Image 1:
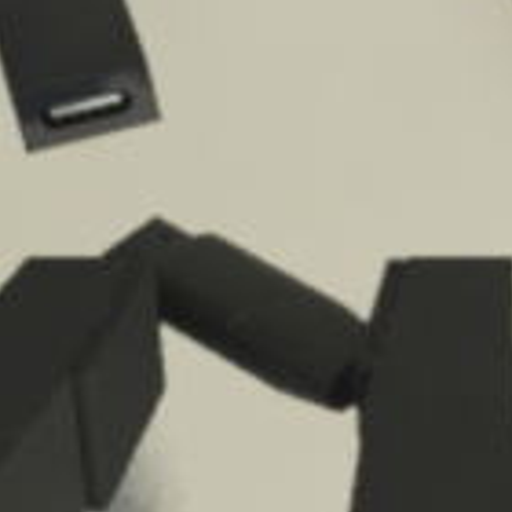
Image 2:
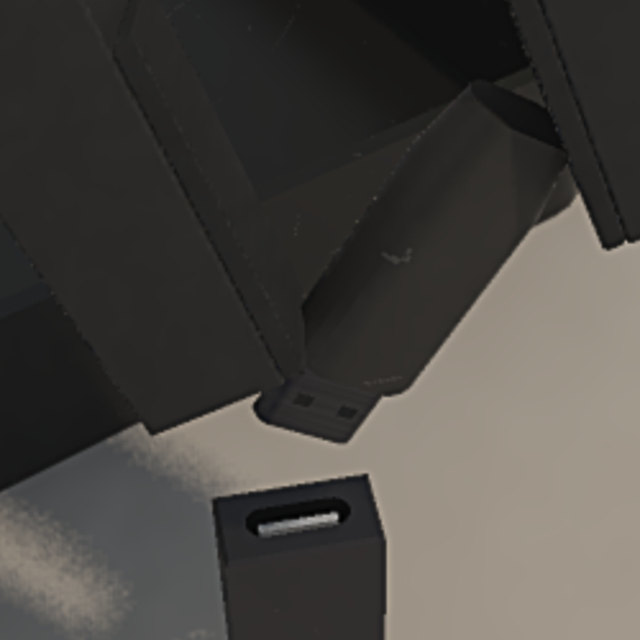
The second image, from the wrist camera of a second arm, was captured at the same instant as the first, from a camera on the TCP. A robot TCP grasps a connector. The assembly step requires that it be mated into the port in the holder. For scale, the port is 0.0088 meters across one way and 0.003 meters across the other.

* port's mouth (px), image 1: (87, 109)
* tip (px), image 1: (128, 243)
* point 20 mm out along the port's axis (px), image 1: (128, 238)
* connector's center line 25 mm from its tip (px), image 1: (320, 352)
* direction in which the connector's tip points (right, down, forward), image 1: [-0.79, -0.41, 0.45]
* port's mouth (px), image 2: (298, 516)
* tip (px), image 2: (300, 424)
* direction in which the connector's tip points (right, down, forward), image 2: [-0.55, 0.64, 0.54]
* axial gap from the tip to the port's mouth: 16 mm
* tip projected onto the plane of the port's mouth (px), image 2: (307, 555)
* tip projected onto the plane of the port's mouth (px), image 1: (96, 142)
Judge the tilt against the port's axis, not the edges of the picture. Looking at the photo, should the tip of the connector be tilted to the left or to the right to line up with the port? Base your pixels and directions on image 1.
To the right.
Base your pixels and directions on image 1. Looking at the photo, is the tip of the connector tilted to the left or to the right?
To the left.
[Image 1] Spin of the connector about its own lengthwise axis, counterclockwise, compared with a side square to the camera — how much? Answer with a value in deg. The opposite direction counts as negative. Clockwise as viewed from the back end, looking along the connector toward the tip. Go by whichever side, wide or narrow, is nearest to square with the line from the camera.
-34
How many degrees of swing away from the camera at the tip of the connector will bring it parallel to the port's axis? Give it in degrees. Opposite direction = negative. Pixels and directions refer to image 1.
0
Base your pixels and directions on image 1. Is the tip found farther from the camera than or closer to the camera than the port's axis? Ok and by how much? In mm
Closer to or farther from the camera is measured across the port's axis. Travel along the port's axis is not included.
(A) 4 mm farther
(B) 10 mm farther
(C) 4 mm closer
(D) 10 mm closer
A
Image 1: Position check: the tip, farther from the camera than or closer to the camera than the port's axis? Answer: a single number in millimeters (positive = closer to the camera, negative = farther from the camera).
-4
